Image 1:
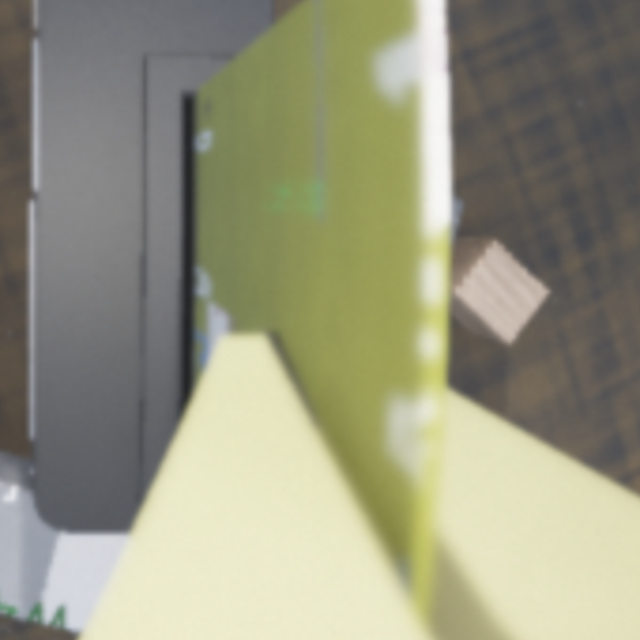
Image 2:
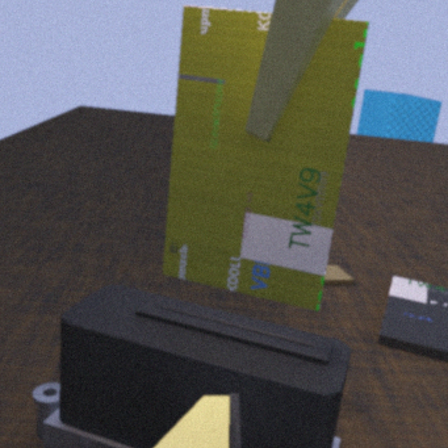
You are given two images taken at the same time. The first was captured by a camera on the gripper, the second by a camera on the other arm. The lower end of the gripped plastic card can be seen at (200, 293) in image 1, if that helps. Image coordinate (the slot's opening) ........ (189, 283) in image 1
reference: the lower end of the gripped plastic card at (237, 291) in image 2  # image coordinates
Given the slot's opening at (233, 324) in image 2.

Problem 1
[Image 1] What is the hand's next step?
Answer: It's lined up and straight, so guide it straight in.

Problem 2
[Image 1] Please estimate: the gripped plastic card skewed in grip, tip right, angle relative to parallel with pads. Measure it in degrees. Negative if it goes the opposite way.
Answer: 0
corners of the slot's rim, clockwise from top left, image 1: (185, 101), (195, 101), (190, 460), (181, 460)
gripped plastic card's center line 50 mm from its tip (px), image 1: (276, 358)
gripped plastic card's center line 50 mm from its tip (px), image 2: (256, 140)
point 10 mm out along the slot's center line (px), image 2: (236, 297)
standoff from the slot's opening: 12.2 mm
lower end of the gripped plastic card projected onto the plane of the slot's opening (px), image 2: (233, 324)
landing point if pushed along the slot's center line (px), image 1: (189, 284)
